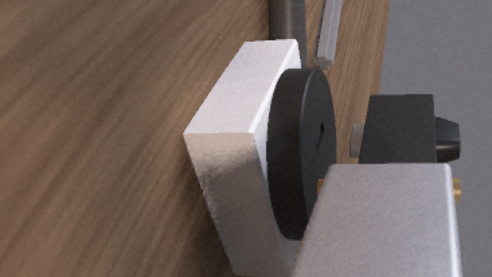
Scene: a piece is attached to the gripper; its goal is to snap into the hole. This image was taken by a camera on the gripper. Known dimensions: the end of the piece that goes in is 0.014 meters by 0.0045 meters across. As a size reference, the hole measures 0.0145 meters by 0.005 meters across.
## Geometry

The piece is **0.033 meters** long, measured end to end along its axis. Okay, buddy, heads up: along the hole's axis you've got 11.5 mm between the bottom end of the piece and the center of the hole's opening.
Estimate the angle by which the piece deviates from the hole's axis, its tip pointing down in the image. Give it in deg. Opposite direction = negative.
-2
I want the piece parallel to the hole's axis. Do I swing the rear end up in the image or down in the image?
up
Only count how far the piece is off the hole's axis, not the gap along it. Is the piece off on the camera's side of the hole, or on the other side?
the camera's side
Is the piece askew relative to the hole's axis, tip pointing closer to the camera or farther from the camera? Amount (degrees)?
closer, 1°
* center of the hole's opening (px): (319, 137)
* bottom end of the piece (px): (351, 138)
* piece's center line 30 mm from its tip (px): (449, 140)
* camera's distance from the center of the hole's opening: 16.2 cm
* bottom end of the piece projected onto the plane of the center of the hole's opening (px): (315, 139)
